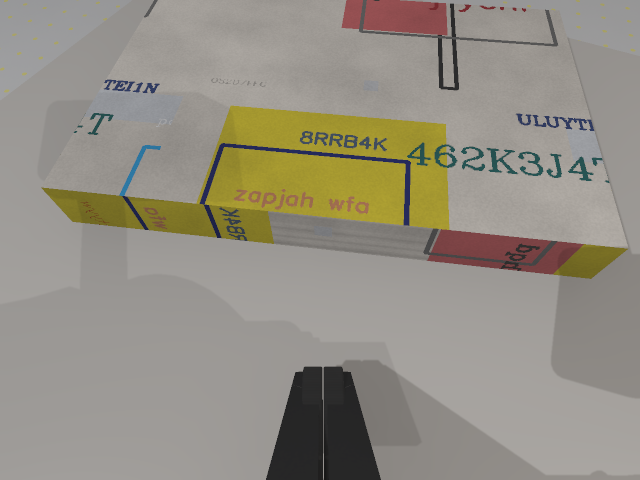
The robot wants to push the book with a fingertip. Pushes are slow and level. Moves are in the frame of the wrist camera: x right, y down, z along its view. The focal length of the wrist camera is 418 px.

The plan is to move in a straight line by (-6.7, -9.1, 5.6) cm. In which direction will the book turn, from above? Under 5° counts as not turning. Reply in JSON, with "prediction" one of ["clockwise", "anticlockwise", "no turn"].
{"prediction": "clockwise"}

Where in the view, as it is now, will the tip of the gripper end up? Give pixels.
(156, 107)

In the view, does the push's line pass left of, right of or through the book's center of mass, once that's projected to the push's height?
Left of it

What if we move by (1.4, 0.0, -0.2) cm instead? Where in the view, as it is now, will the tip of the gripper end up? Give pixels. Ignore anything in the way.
(376, 376)

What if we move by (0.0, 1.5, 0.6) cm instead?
(322, 423)

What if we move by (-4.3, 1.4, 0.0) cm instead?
(164, 427)

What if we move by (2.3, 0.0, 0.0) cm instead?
(405, 376)

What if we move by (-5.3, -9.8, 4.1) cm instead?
(179, 77)

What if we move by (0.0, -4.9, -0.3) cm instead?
(323, 194)

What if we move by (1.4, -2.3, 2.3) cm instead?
(364, 284)
